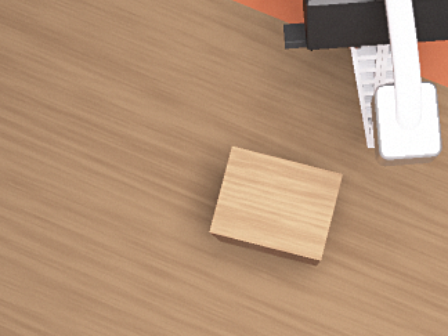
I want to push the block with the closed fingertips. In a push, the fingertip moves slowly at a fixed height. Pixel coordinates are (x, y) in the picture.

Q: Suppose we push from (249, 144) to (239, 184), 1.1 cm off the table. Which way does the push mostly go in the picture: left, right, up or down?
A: down

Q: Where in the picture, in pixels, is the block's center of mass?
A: (277, 210)

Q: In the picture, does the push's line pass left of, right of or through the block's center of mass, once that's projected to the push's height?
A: Left of it

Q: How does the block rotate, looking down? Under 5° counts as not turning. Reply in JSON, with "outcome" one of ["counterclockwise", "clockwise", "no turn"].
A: {"outcome": "counterclockwise"}
